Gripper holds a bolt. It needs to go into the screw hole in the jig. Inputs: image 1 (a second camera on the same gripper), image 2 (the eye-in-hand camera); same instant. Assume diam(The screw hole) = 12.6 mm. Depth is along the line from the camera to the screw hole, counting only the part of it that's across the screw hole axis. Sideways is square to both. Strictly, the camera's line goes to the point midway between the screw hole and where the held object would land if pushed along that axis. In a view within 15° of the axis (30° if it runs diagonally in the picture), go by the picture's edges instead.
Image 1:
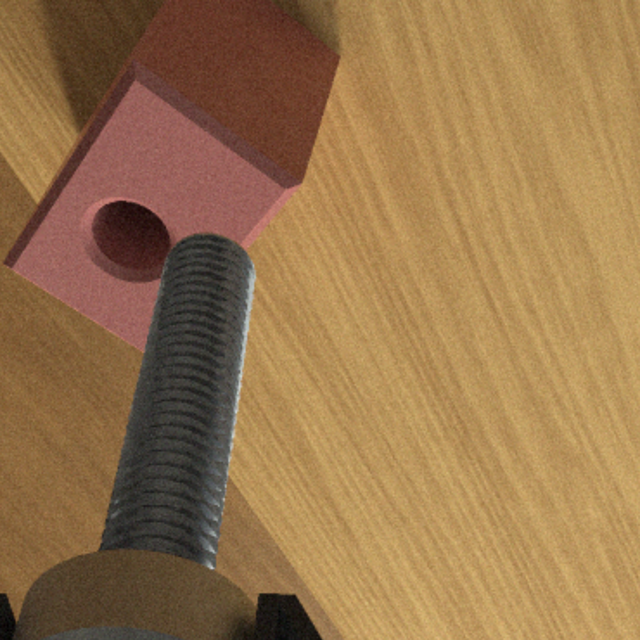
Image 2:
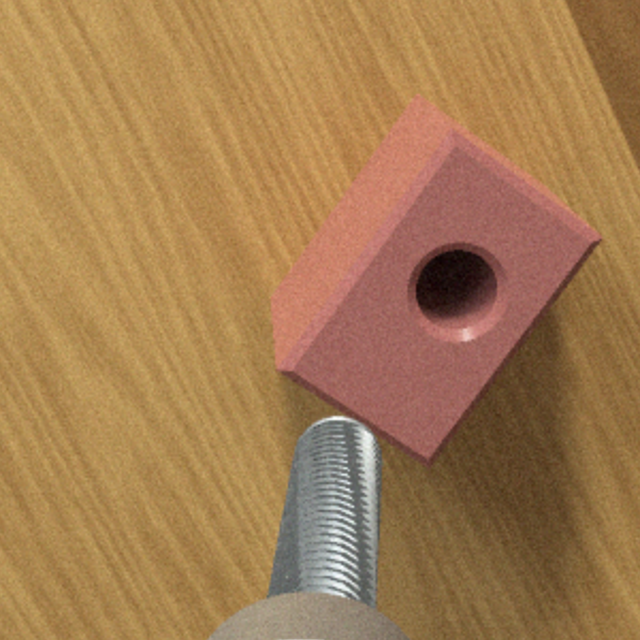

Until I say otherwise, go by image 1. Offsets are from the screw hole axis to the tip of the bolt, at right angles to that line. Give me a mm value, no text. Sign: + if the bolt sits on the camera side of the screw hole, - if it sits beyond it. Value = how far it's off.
22
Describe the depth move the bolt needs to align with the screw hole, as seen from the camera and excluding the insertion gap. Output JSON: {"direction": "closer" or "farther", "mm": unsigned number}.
{"direction": "farther", "mm": 22}
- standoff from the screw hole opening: 0.027 m
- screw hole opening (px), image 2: [458, 292]
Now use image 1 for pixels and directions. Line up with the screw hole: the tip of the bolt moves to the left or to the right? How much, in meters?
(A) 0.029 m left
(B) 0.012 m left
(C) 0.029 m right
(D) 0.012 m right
B
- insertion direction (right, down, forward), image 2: [-0.11, -0.26, 0.96]
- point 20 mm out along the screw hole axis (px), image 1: [92, 317]
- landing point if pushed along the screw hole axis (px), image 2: [326, 391]
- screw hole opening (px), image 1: [128, 241]
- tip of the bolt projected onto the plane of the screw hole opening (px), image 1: [249, 165]
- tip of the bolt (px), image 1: [210, 269]
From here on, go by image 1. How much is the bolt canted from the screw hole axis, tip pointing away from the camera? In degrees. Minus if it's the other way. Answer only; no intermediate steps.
+3.3
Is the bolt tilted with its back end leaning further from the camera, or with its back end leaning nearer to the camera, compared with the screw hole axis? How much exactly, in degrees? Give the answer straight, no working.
nearer, 3.3°
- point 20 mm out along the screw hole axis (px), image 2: [479, 329]
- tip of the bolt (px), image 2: [338, 455]
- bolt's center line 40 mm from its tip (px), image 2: [322, 596]
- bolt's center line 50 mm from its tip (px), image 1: [159, 548]
